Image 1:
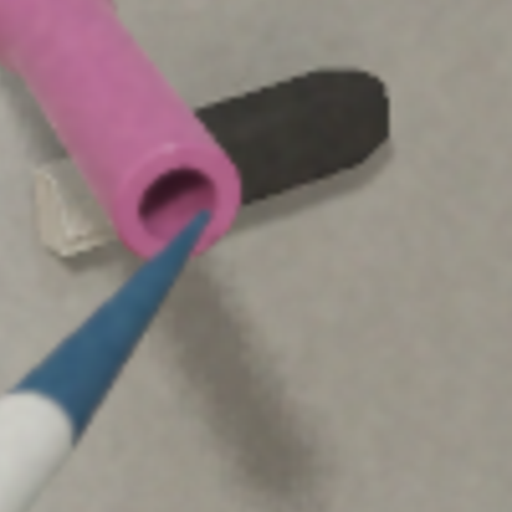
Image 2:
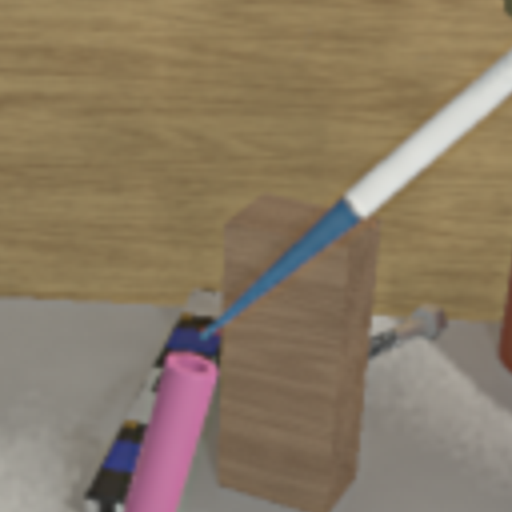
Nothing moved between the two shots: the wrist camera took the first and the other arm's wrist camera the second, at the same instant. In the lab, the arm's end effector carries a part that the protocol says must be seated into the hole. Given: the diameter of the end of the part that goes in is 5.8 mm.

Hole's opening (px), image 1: [178, 204]
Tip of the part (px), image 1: [205, 216]
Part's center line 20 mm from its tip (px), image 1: [126, 315]
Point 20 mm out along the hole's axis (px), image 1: [252, 311]
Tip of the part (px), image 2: [200, 338]
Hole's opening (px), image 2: [192, 364]
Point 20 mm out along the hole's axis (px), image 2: [219, 273]
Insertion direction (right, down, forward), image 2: [-0.28, 0.86, 0.43]
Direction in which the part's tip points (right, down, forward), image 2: [-0.75, 0.61, 0.27]
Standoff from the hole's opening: 6.5 mm
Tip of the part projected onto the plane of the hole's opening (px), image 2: [192, 368]
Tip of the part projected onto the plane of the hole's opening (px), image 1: [182, 184]

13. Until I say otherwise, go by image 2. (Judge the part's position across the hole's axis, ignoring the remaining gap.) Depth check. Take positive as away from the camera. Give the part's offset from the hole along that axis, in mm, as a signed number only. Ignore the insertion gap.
-1.8

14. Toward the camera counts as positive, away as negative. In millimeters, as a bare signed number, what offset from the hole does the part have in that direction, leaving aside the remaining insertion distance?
1.8

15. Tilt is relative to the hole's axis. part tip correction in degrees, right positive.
32

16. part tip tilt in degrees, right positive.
-32

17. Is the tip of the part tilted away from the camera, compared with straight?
No

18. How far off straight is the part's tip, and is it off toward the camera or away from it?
5°, toward the camera

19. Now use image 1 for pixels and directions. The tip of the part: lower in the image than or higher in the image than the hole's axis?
Higher

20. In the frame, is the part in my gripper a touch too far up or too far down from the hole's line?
up

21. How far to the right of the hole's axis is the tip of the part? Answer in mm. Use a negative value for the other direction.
0.2
